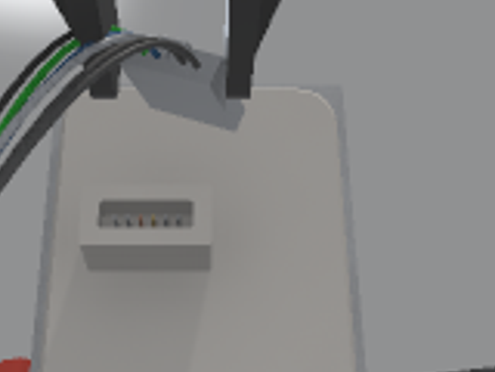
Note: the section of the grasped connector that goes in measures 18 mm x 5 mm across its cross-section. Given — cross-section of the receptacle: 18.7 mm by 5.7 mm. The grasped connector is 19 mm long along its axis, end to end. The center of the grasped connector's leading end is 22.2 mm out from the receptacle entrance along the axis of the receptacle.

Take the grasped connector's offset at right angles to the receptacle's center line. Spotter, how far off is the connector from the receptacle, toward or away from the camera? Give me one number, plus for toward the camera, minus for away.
-10 mm
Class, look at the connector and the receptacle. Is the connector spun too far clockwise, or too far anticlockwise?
clockwise
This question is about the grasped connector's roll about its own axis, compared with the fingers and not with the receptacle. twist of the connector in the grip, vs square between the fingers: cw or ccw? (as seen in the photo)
cw
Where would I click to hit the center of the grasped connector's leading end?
[197, 108]
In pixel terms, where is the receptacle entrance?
[146, 214]
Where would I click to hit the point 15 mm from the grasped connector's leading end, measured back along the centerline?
[171, 67]
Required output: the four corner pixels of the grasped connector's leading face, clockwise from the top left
[160, 84], [246, 108], [236, 133], [149, 108]
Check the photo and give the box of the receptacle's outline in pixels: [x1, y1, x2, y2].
[97, 200, 194, 227]
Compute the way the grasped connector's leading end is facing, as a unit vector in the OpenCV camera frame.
[0.28, 0.48, 0.83]
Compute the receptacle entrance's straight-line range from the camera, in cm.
18.5 cm
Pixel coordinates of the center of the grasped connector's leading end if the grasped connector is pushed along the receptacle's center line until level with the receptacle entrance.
[198, 160]
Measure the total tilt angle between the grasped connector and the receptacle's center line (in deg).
16°
